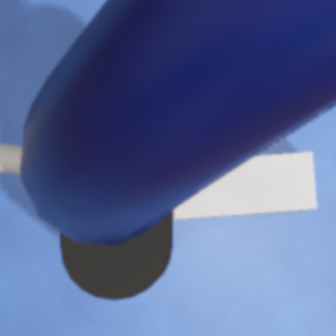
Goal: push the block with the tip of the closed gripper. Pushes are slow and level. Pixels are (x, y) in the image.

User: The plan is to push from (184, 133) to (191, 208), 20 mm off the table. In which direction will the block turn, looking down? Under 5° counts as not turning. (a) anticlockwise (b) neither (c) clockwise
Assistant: a
